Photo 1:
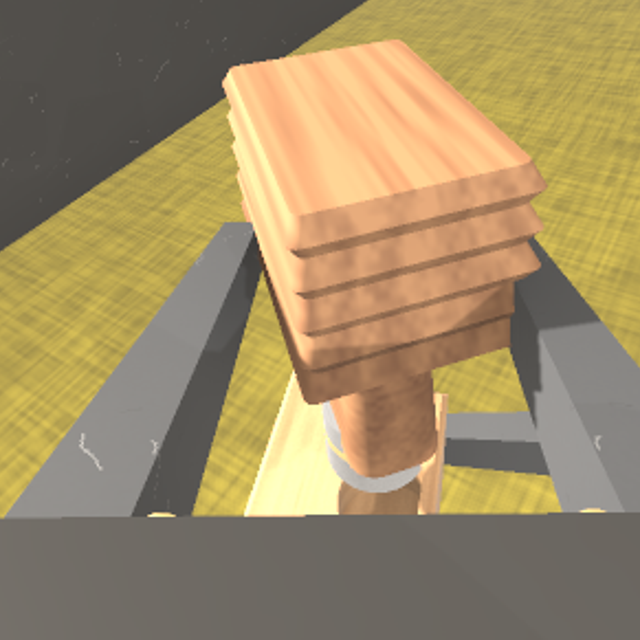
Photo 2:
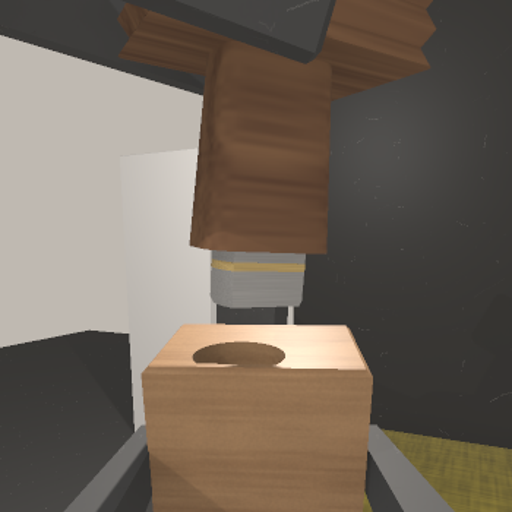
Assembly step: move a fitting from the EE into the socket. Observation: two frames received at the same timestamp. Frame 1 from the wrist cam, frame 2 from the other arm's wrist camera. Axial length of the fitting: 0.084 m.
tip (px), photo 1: (377, 447)
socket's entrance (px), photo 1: (388, 500)
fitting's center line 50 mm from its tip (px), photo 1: (367, 269)
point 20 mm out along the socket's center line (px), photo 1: (388, 446)
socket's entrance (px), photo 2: (239, 355)
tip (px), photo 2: (255, 302)
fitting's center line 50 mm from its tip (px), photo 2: (269, 76)
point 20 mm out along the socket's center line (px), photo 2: (237, 275)
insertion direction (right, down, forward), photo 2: [0.00, 0.95, 0.31]
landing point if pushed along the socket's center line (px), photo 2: (256, 351)
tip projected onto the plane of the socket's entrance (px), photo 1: (378, 481)
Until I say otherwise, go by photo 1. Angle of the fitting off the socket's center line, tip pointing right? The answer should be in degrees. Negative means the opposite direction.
1.8
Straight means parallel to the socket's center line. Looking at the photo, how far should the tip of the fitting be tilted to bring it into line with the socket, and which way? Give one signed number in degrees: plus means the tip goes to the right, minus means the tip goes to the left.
-1.8°
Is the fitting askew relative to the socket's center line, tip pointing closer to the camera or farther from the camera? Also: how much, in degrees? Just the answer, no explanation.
closer, 4.0°
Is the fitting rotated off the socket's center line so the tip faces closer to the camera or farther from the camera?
closer
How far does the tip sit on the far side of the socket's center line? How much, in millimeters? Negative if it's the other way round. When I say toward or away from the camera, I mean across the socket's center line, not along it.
4.6
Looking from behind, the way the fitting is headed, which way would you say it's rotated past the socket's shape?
Counterclockwise.
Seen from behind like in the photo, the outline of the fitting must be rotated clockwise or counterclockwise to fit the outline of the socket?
clockwise
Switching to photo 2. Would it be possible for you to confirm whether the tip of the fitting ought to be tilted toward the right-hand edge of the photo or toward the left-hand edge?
It ought to be tilted toward the right-hand edge.
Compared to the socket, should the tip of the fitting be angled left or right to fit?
Right.
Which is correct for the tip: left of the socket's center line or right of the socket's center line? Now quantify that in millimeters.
right, 4.3 mm
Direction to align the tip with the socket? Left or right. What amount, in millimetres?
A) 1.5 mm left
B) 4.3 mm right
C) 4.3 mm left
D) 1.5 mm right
C
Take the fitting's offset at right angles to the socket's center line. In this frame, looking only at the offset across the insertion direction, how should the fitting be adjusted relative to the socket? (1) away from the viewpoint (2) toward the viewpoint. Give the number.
2
